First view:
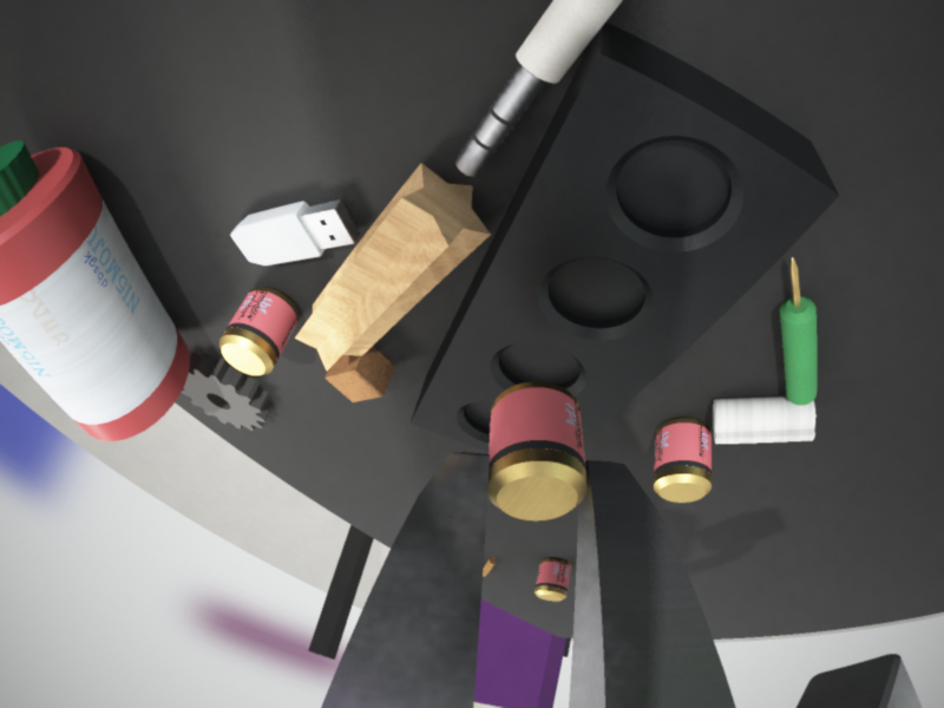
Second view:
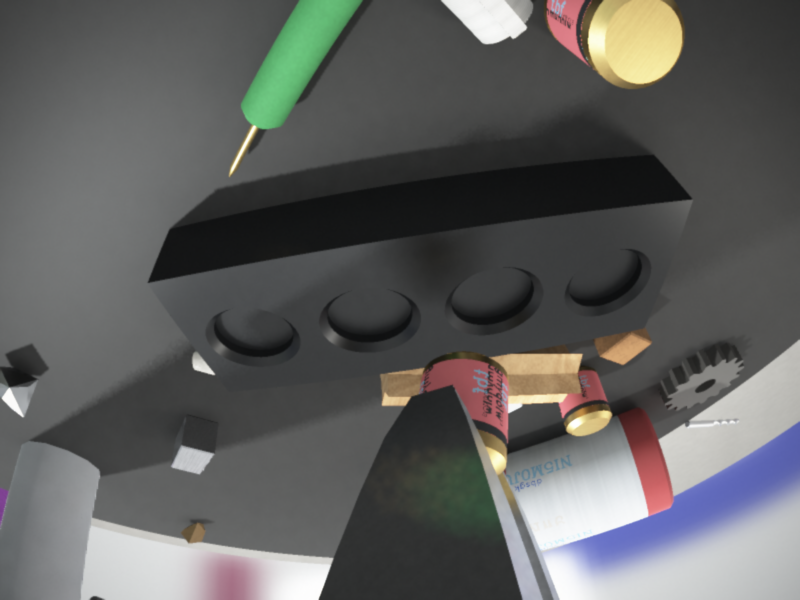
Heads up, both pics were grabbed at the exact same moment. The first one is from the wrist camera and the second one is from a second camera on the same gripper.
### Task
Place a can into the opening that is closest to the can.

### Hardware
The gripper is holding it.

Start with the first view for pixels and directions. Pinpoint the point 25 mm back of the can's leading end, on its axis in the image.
(537, 497)

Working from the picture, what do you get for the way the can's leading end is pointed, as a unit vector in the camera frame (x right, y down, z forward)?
[0.07, -0.64, 0.77]

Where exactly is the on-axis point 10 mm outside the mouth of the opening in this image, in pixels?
(532, 405)

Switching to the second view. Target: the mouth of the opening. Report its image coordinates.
(494, 303)

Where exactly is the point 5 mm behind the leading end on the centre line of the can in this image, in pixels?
(464, 390)

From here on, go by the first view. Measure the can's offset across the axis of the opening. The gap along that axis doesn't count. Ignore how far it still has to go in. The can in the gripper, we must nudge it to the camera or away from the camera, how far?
Away from the camera, 10.9 mm.

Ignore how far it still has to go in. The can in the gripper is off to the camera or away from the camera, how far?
To the camera, 10.9 mm.

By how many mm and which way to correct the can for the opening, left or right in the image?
0.9 mm left

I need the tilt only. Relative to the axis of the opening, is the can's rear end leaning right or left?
Right

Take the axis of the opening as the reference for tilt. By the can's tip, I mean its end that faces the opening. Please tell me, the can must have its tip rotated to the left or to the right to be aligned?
To the right.

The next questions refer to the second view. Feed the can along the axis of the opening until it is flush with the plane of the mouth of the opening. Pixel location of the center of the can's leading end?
(454, 316)

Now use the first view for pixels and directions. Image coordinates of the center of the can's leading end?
(535, 407)

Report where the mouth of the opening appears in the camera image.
(537, 374)

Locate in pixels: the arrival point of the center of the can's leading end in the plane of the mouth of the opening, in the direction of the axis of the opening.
(545, 349)

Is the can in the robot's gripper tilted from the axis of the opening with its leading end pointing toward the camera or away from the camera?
Away

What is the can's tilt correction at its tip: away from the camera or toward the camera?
The tip needs 12° toward the camera.

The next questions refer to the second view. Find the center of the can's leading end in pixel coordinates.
(465, 372)
